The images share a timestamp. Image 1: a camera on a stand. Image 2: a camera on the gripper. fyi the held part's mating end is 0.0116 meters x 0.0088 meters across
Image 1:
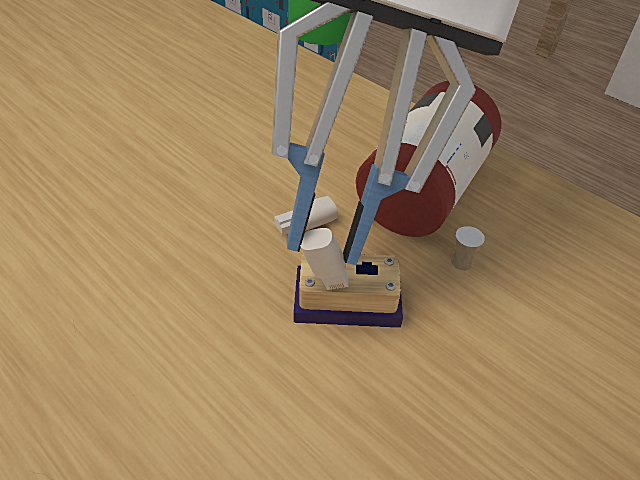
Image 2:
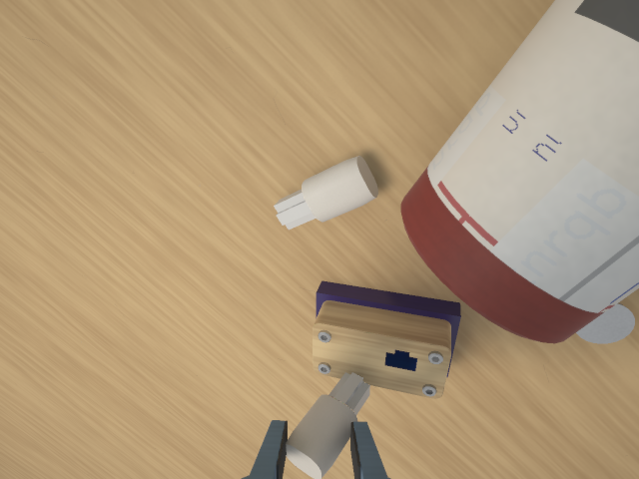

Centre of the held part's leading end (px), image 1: [337, 283]
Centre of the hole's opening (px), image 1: [366, 269]
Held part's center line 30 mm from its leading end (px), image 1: [321, 249]
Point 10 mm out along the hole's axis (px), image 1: [368, 257]
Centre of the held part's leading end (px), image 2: [357, 383]
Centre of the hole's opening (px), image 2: [400, 361]
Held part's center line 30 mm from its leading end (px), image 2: [316, 441]
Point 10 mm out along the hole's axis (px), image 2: [398, 381]
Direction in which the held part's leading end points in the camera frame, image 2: [0.56, -0.46, 0.69]
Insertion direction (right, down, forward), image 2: [0.27, -0.46, 0.84]
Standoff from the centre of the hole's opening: 3 mm
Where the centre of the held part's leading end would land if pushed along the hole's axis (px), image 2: [359, 377]
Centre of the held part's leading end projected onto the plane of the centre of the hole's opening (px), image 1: [337, 287]

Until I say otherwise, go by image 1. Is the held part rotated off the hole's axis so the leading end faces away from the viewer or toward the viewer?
Away

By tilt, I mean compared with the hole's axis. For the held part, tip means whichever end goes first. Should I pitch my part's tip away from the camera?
No.

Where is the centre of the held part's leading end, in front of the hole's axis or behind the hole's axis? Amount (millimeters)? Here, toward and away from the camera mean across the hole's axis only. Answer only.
In front, 15 mm

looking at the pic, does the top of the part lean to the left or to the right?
left

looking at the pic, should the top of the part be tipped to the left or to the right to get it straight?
right
